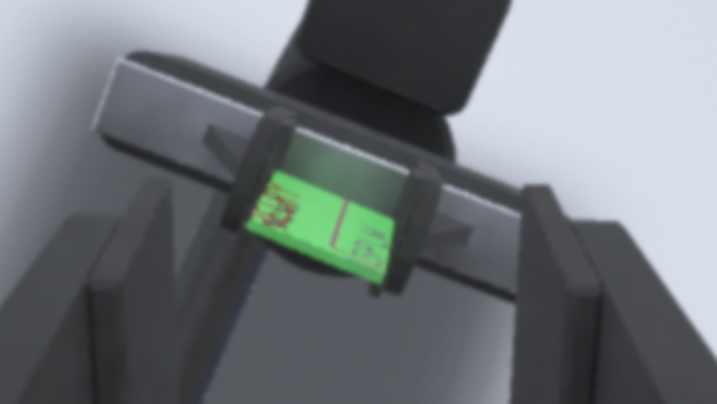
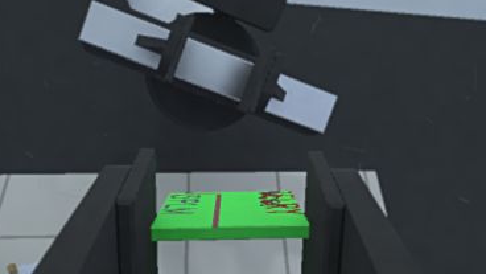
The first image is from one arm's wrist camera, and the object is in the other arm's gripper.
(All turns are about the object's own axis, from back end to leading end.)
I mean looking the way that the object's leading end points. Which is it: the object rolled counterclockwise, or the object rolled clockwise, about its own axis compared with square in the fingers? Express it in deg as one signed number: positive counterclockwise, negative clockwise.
+2
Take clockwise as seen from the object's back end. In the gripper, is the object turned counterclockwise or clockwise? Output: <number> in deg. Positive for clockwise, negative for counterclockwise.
-2
